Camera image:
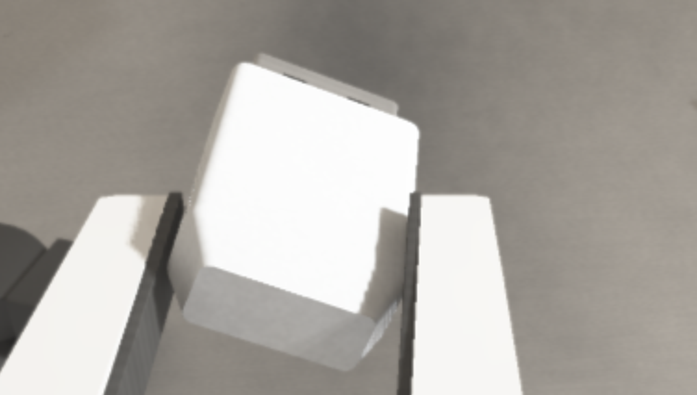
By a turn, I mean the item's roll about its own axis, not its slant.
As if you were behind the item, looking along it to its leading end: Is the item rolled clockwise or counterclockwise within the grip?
Clockwise

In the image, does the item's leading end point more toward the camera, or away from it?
Away

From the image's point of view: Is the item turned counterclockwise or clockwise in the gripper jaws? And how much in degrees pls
Clockwise, 23 degrees

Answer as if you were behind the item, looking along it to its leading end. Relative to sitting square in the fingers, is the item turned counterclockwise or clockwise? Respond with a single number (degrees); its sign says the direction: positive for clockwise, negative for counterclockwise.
23
